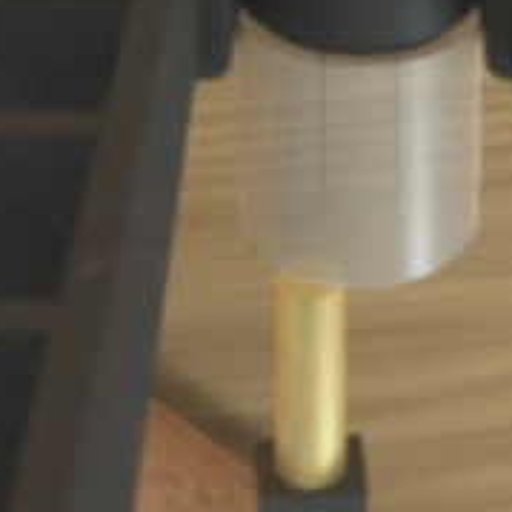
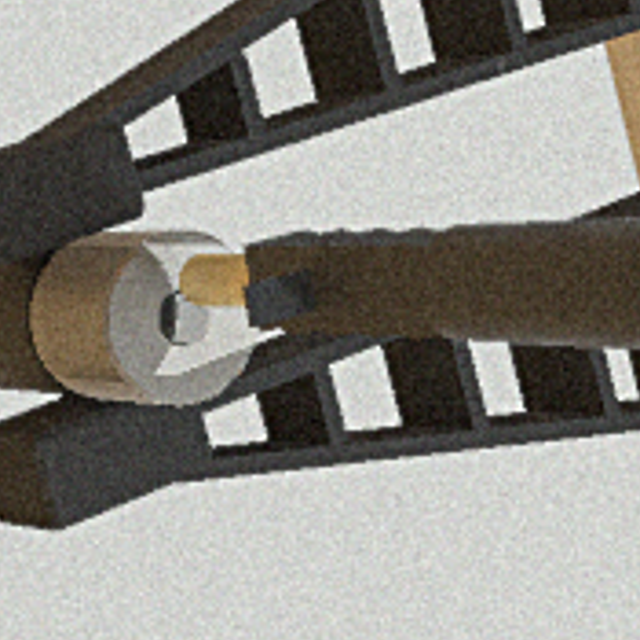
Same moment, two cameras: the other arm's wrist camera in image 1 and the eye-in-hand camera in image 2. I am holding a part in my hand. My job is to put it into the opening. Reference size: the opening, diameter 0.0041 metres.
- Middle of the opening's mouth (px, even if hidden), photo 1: (358, 221)
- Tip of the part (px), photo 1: (309, 277)
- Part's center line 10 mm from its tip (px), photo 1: (310, 437)
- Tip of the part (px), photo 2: (201, 280)
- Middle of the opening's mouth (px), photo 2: (184, 317)
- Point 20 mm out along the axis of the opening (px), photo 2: (322, 322)
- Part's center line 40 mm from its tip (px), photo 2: (515, 282)
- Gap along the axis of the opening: 3 mm
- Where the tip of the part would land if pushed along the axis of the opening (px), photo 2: (181, 279)
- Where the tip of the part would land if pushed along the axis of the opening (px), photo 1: (309, 227)

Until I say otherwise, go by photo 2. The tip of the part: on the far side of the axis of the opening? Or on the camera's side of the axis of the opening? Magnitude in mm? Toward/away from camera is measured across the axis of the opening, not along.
0 mm

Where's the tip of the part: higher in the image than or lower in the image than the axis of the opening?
Higher

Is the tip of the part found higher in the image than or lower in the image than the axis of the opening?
Higher

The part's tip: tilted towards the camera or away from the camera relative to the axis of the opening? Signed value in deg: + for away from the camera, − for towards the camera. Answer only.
0

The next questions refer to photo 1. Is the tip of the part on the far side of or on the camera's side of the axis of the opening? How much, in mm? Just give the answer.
Camera's side, 1 mm

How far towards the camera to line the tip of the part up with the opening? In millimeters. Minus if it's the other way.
-1

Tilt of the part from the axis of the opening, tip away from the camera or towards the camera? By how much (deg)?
0°
